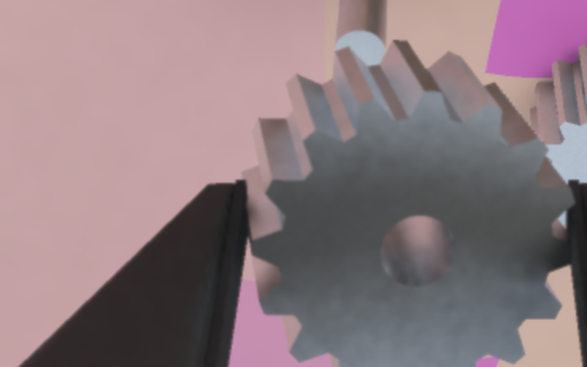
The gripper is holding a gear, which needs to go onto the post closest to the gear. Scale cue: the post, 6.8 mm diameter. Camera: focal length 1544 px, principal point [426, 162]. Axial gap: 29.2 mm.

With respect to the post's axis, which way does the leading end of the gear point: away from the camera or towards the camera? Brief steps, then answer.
Leading end at [387, 183]
20 mm back along its center line: [414, 244]
If it were straight, that would be at [384, 296]
The difference has a component of 46.0 px towards the camera
At about 7.24 px/mm, that's 46.0 / 7.24 = 6.4 mm
Its rear end leans asin(6.4 / 20) = 19° that way, so its leading end points away from the camera
Answer: away

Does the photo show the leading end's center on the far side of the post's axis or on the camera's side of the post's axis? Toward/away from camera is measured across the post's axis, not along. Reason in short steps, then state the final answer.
Leading end at [387, 183], post at [360, 52]
Gap along the axis ≈ 29.2 mm
Pushed straight on, it lands at [392, 49]
Its miss has a component of 4.2 px towards the camera
Scale that way ≈ 6.41 px/mm
Offset = 4.2 / 6.41 = 0.7 mm
Answer: camera's side

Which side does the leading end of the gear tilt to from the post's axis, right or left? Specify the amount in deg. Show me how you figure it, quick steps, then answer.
Leading end at [387, 183]
20 mm back along its center line: [414, 244]
If it were straight, that would be at [384, 296]
The difference has a component of 27.4 px right
At about 9.45 px/mm, that's 27.4 / 9.45 = 2.9 mm
Its rear end leans asin(2.9 / 20) = 8° that way, so its leading end points left
Answer: left, 8°

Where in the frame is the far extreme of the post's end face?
[359, 73]

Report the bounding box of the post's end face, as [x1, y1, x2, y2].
[334, 30, 385, 73]

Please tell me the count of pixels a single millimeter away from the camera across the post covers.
6.4
